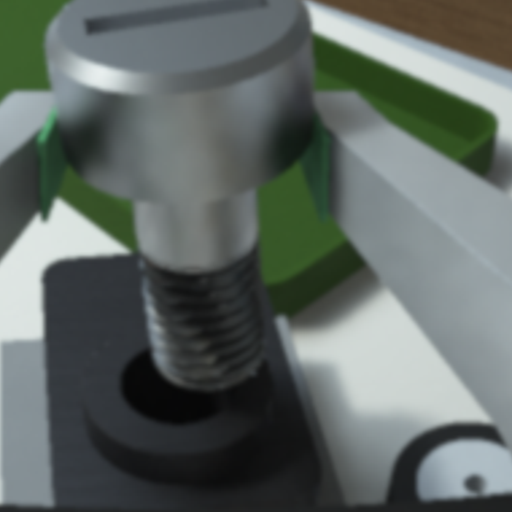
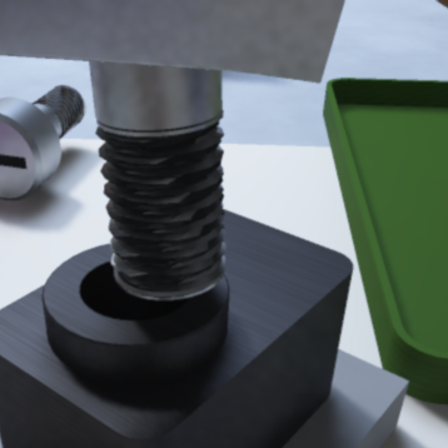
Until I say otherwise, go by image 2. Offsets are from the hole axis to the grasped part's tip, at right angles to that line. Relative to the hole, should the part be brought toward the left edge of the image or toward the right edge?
It should be brought toward the left edge.
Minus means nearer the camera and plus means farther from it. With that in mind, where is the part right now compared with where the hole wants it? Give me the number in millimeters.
-2 mm
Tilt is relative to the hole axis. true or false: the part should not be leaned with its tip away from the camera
false
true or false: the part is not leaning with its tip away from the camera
true
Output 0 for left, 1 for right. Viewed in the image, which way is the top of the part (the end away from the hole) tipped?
0
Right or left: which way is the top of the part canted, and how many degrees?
Left, 3 degrees
